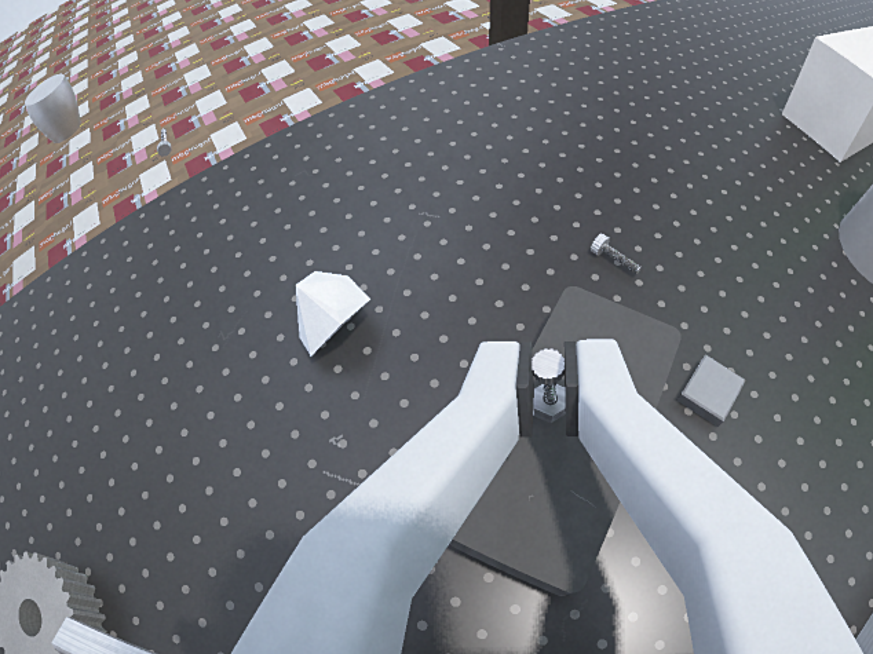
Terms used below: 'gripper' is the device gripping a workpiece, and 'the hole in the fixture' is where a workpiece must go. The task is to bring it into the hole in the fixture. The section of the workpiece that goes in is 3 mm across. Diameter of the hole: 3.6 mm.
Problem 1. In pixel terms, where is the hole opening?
(550, 398)
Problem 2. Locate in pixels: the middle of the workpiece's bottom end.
(550, 398)
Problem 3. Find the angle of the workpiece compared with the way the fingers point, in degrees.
61 deg
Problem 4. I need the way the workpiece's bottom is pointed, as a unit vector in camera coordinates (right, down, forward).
[0.04, 0.56, 0.83]
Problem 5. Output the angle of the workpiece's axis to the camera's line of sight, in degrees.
24 deg
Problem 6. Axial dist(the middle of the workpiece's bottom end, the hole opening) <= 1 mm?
Yes
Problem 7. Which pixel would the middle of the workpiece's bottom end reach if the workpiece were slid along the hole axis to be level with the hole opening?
(550, 398)
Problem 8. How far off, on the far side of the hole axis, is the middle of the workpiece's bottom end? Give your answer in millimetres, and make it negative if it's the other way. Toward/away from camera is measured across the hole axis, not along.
-0.1
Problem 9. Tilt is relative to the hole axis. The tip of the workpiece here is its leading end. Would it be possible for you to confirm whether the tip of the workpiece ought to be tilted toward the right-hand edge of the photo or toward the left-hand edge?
It ought to be tilted toward the left-hand edge.
